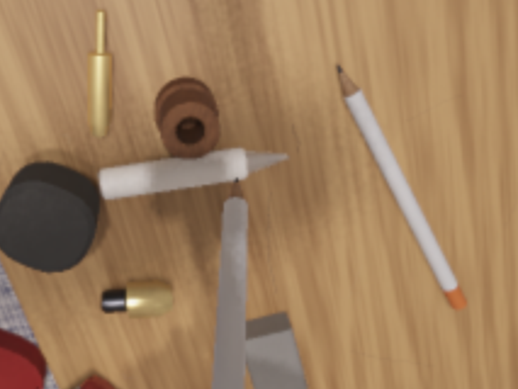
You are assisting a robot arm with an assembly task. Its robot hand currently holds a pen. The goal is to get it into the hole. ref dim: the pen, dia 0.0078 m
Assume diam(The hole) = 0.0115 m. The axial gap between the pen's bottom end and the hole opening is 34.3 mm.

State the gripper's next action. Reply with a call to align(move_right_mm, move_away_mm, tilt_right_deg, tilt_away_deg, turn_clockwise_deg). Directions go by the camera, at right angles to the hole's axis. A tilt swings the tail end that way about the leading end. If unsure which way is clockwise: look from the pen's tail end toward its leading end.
align(-11.1, -9.8, 13, -14, 0)

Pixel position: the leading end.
(236, 177)

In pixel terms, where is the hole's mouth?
(190, 131)

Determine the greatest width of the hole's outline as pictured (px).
29 px

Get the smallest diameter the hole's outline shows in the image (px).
27 px

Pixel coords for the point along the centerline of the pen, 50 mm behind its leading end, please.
(232, 290)

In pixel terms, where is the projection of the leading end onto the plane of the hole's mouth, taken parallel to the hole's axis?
(224, 145)

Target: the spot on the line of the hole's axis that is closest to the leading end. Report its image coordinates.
(197, 162)
